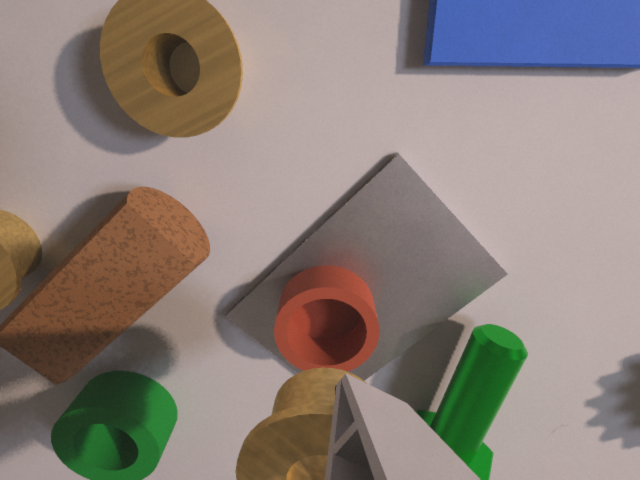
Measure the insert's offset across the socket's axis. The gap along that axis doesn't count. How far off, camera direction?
1.2 mm too close to the camera.
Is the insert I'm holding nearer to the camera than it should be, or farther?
It's nearer than it should be.
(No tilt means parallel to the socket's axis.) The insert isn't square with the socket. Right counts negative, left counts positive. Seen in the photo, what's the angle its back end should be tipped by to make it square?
-3°
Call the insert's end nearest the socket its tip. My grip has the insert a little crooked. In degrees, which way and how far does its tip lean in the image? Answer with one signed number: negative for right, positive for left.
-3°
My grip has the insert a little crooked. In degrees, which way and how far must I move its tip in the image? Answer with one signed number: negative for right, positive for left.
3°
